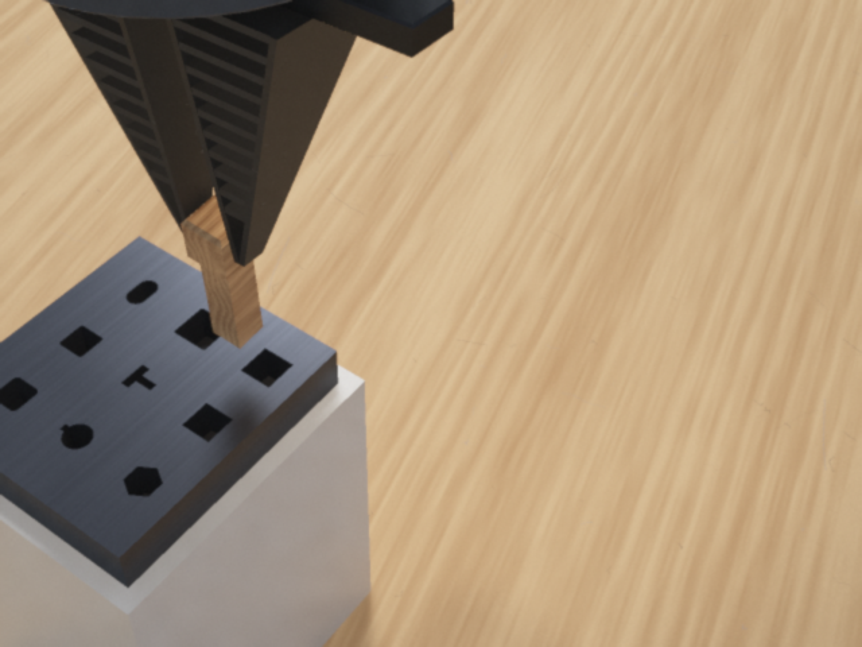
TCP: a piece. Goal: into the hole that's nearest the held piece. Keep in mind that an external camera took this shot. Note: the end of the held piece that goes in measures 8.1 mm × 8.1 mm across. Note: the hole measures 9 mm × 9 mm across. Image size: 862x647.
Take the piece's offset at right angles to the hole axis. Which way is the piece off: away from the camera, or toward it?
away

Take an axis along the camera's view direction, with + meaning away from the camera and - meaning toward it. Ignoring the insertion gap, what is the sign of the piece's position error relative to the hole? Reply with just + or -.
+

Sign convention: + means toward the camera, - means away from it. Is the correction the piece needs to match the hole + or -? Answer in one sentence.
The correction is +.

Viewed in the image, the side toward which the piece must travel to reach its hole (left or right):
Right

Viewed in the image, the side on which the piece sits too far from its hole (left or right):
Left

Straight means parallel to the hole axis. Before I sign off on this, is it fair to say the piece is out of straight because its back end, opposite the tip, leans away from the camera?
No

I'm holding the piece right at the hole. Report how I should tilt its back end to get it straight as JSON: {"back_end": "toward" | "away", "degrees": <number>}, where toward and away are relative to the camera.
{"back_end": "away", "degrees": 5}

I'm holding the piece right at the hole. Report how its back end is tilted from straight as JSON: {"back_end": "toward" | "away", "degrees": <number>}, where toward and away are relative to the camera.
{"back_end": "toward", "degrees": 5}
